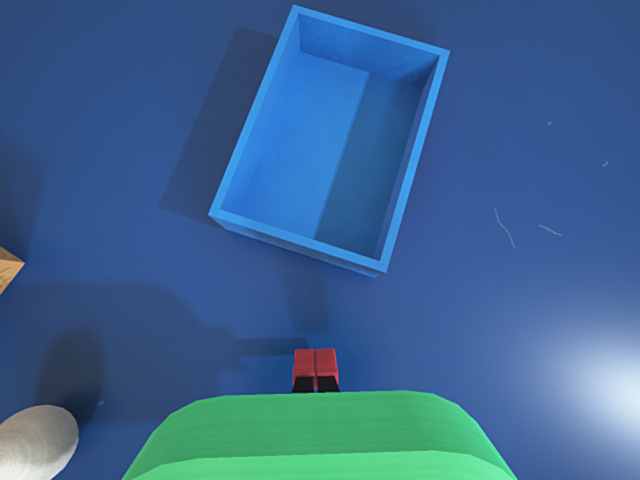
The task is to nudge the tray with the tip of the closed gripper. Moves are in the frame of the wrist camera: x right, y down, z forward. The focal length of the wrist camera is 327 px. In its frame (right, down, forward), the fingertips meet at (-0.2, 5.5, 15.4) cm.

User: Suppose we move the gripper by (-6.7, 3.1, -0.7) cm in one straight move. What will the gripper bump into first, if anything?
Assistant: Nothing

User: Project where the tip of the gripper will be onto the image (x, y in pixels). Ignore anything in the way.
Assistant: (164, 431)

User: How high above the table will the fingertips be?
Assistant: 1.0 cm
